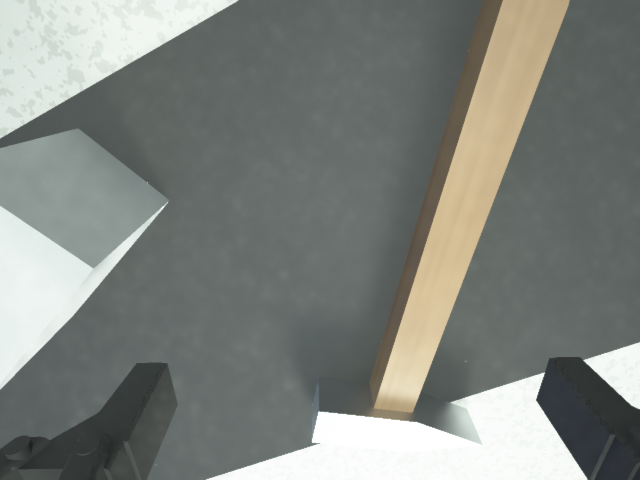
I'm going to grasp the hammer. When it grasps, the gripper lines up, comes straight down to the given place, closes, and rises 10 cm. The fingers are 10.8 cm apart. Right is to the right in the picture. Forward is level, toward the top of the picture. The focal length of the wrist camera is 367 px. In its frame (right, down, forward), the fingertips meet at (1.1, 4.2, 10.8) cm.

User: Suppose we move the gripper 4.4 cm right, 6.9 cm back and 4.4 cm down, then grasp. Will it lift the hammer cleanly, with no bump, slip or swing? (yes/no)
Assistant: no

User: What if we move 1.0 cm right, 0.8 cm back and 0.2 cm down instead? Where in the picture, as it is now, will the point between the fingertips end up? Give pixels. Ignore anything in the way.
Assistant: (388, 394)

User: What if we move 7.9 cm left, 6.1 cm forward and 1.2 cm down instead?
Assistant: (50, 166)
